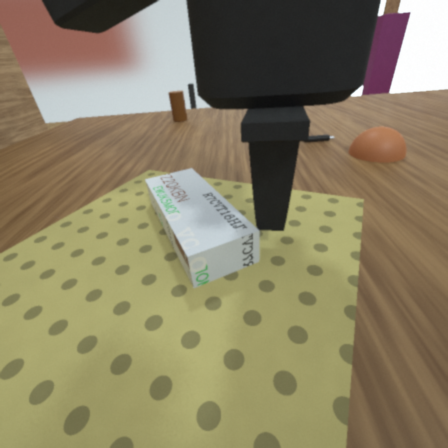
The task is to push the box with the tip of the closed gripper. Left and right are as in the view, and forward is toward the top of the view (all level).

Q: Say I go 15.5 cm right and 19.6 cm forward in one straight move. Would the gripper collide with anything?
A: Yes.
